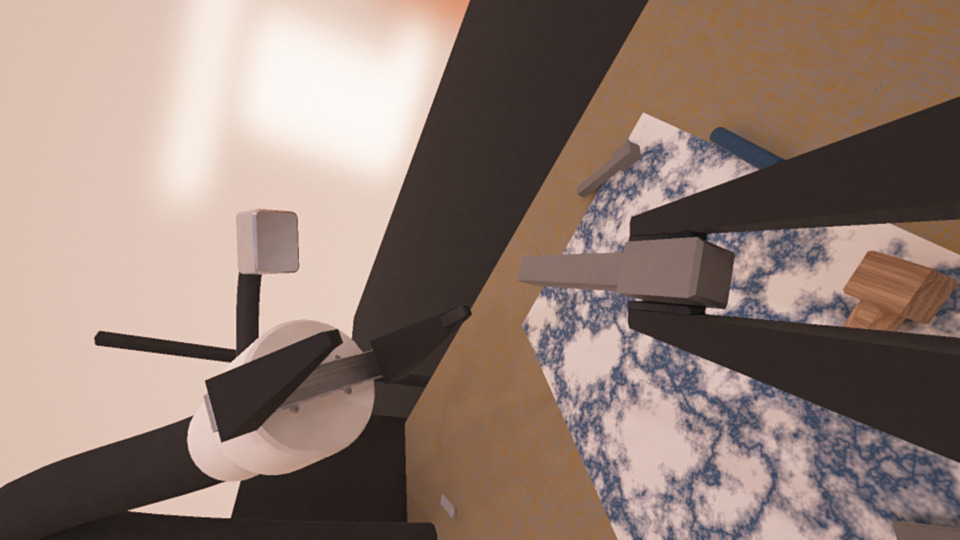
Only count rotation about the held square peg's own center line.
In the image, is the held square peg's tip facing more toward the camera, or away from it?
away
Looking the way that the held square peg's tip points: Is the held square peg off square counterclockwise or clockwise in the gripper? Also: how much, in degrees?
clockwise, 12°
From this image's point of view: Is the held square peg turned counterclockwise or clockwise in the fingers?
clockwise
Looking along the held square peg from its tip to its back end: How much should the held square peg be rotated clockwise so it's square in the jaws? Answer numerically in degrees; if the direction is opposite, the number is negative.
12
